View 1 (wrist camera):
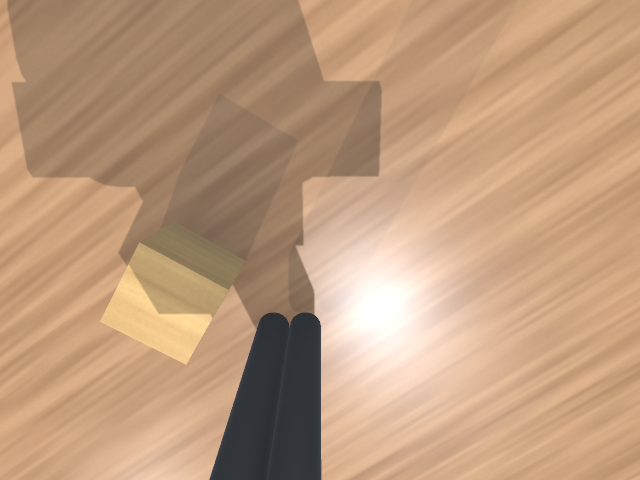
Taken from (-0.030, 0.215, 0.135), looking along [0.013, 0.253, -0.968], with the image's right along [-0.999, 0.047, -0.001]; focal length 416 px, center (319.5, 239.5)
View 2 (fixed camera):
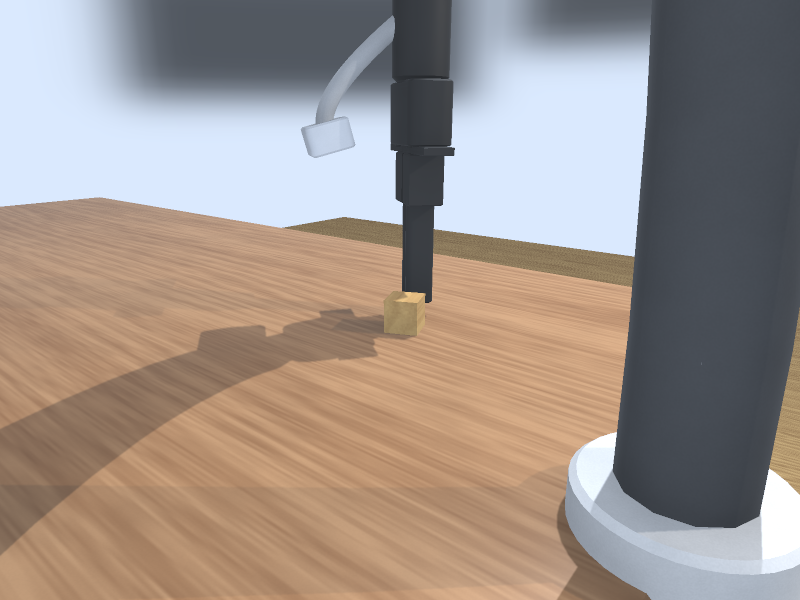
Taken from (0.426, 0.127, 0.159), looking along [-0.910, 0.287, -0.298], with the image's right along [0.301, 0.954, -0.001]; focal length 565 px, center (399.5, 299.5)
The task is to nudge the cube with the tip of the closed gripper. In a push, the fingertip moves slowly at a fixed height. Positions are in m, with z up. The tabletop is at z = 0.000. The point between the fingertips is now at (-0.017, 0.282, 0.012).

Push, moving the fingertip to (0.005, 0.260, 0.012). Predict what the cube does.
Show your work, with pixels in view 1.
The push goes from (290, 344) to (216, 285).
In view 1, it goes mostly left.
The center of mass is at (179, 288).
The push's line passes above the center of mass.
Pushing left, above the center of mass, turns it counterclockwise.
Answer: It slides, and turns counterclockwise by about 30° (seen from above).
